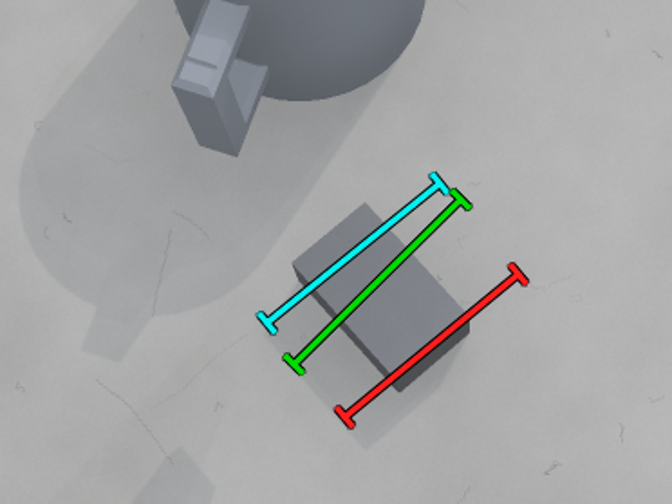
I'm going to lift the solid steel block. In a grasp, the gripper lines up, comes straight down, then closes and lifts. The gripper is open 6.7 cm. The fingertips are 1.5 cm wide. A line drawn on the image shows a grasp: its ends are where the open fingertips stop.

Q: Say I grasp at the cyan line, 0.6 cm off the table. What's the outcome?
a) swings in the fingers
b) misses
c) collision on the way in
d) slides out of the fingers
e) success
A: e
